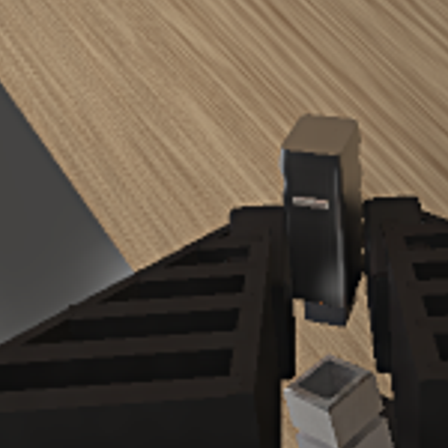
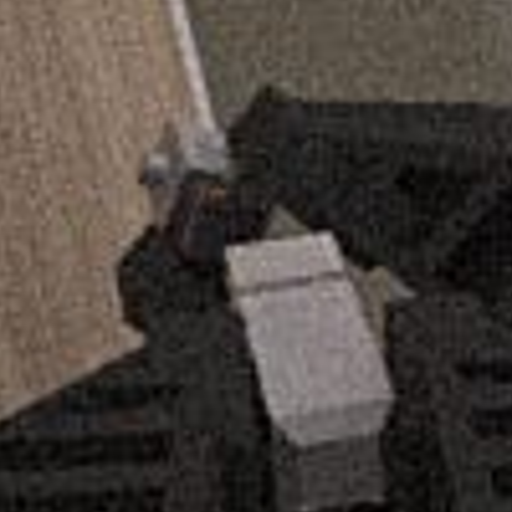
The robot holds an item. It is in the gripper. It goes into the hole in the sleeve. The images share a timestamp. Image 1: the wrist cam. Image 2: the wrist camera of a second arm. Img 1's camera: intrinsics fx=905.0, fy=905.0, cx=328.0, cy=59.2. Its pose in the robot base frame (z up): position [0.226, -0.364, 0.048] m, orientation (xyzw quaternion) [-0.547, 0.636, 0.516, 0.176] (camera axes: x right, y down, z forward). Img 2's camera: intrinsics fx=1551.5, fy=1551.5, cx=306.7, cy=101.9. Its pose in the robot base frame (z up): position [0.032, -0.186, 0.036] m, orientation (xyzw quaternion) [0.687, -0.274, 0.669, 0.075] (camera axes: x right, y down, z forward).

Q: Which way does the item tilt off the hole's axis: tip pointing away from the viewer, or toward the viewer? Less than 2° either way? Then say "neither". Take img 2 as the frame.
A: toward

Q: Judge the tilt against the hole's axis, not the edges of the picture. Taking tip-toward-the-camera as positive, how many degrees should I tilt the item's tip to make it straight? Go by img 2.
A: -13 degrees

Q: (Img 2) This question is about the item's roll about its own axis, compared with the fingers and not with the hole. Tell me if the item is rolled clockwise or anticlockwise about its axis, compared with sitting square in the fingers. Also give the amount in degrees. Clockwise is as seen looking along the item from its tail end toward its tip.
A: clockwise, 19°

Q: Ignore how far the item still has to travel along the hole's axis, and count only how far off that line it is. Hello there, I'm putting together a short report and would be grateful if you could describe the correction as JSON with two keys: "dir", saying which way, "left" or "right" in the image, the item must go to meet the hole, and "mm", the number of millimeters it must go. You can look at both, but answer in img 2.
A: {"dir": "right", "mm": 3.5}

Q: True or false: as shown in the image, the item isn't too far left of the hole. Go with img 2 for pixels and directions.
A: False

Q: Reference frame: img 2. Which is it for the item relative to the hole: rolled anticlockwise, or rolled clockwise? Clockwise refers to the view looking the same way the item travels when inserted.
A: anticlockwise
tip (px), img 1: (331, 310)
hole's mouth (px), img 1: (328, 379)
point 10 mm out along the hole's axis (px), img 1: (311, 317)
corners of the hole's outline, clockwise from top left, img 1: (295, 385), (328, 359), (360, 373), (327, 400)
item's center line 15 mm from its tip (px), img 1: (325, 221)
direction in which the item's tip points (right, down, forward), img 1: [0.05, 0.90, 0.43]
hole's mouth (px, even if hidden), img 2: (281, 282)
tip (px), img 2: (227, 237)
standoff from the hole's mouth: 0.89 cm
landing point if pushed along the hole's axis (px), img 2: (241, 288)
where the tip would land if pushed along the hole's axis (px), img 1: (345, 364)
